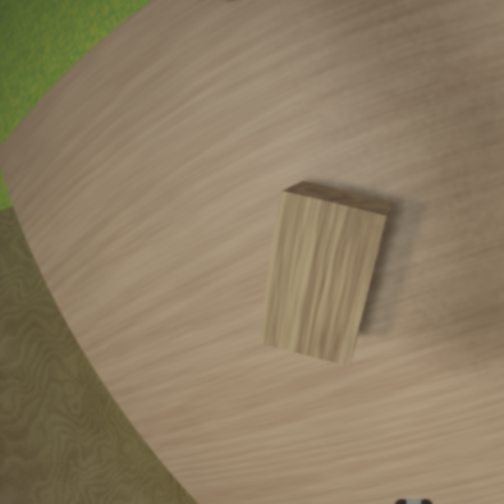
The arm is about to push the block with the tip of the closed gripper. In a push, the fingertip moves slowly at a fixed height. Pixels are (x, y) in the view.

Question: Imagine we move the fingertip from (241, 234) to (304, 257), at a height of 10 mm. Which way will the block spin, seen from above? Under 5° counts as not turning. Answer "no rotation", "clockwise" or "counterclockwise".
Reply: no rotation
